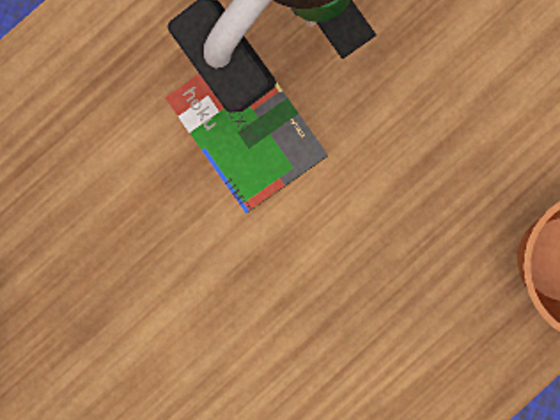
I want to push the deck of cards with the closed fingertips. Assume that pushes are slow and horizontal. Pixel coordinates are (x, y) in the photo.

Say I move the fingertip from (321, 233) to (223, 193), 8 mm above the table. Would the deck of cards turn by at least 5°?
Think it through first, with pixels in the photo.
In the photo, it goes mostly left.
The center of mass is at (247, 127).
The push's line passes below the center of mass.
Pushing left, below the center of mass, turns it clockwise.
Answer: Yes.
